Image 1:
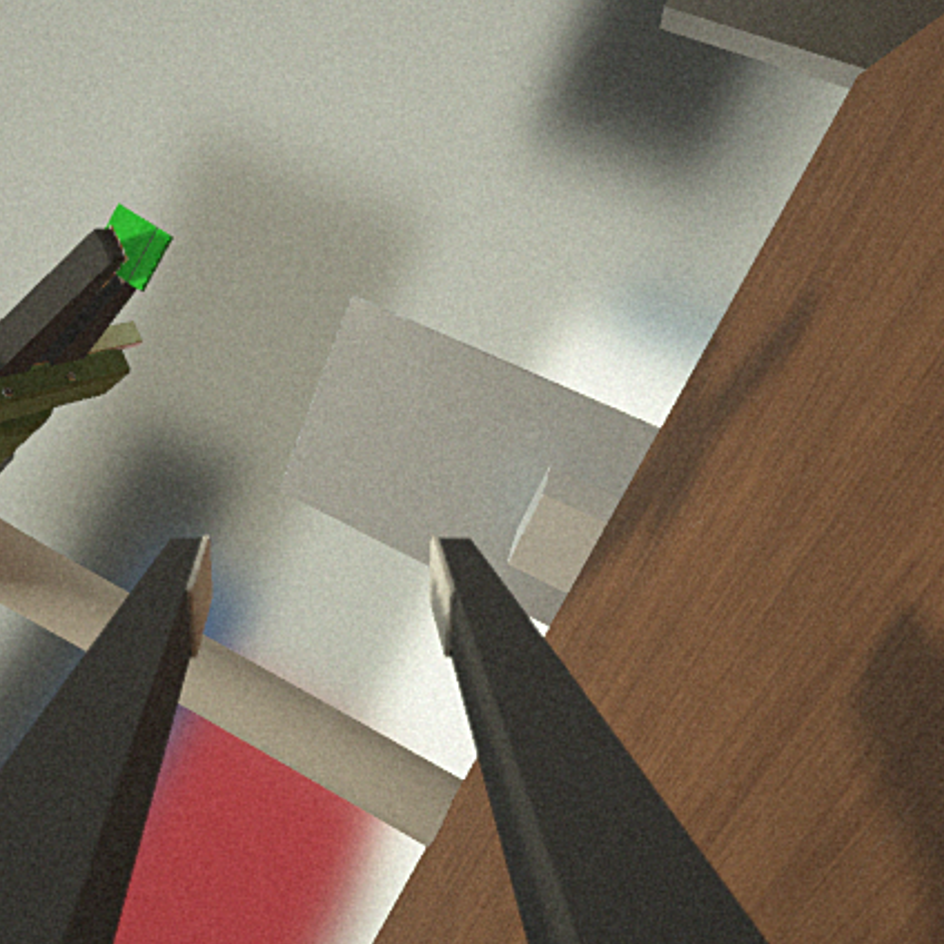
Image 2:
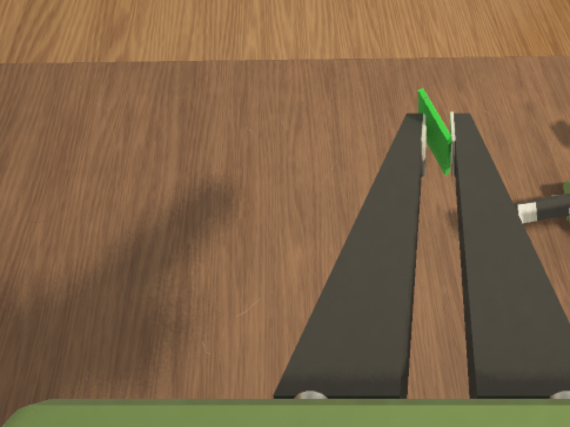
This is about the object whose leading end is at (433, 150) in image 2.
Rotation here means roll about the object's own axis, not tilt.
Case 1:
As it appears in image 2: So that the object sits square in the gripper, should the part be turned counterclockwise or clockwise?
clockwise
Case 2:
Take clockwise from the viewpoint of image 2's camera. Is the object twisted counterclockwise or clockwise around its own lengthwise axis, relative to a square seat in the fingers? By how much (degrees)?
27.8° counterclockwise
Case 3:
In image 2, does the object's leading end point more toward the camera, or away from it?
away
